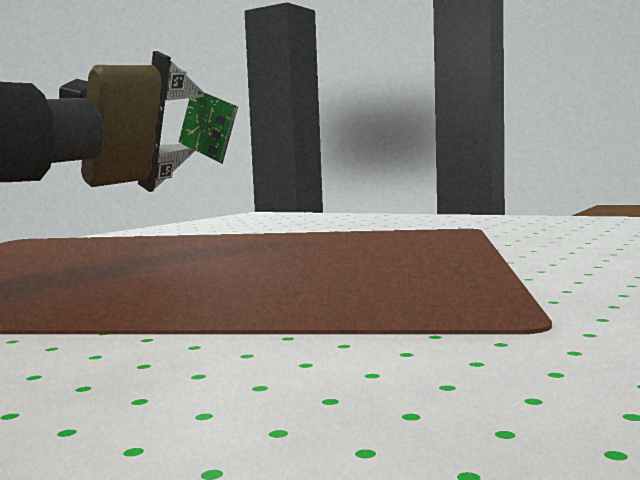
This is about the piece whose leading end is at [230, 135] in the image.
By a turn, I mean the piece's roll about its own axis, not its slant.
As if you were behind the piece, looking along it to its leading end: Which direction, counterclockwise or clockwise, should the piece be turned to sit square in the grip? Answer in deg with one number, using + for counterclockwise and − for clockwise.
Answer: -11
